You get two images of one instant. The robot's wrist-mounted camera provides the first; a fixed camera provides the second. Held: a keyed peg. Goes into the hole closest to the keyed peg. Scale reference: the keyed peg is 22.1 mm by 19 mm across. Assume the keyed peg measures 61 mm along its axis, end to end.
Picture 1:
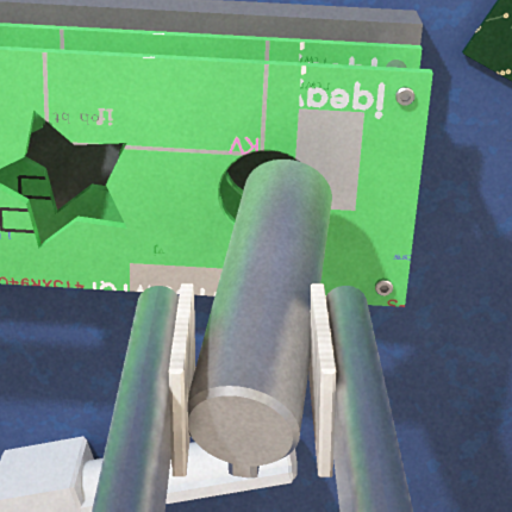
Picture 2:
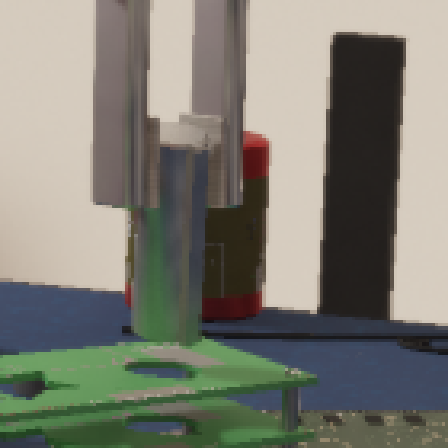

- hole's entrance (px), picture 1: (267, 194)

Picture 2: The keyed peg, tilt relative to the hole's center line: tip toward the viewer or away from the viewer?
away

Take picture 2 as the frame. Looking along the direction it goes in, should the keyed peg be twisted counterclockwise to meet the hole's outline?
No.
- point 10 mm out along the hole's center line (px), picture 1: (266, 216)
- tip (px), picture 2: (165, 331)

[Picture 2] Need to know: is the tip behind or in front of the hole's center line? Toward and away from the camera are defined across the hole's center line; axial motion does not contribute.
behind

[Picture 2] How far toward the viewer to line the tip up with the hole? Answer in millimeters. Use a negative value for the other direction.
7
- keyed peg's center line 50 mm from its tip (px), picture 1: (250, 378)
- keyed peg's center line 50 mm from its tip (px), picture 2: (172, 168)
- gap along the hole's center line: 9 mm
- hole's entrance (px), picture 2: (162, 368)
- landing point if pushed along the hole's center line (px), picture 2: (164, 362)

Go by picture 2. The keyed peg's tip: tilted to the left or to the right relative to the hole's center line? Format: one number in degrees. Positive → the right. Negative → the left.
-1
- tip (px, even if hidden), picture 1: (288, 191)
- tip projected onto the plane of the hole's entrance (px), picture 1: (288, 172)
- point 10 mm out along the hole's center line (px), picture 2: (163, 333)
